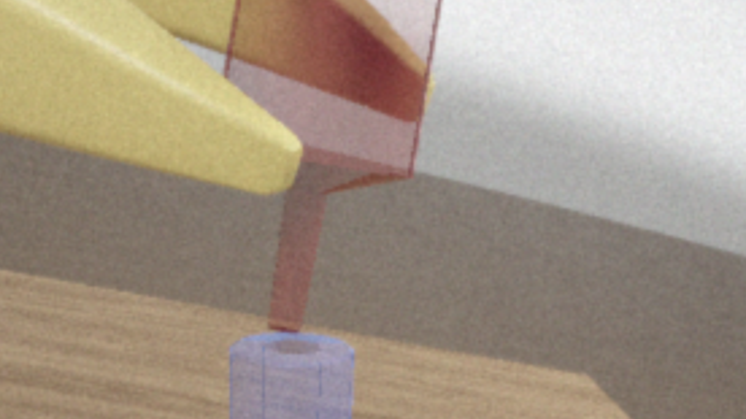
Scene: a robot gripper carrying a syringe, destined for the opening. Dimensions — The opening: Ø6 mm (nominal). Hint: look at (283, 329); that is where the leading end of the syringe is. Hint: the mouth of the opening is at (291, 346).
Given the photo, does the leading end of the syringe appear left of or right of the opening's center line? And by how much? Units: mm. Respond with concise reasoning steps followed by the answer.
Tip at (283, 329), opening at (291, 346)
Gap along the axis ≈ 2.1 mm
Pushed straight in, it lands at (283, 349)
Its miss has a component of 8.5 px left
Scale that way ≈ 9.83 px/mm
Offset = 8.5 / 9.83 = 0.9 mm
=> left, 0.9 mm
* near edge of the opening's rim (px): (291, 354)
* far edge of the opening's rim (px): (291, 339)
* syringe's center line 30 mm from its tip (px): (333, 33)
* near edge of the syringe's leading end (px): (283, 332)
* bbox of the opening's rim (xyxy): [262, 339, 320, 354]
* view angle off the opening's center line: 75 degrees
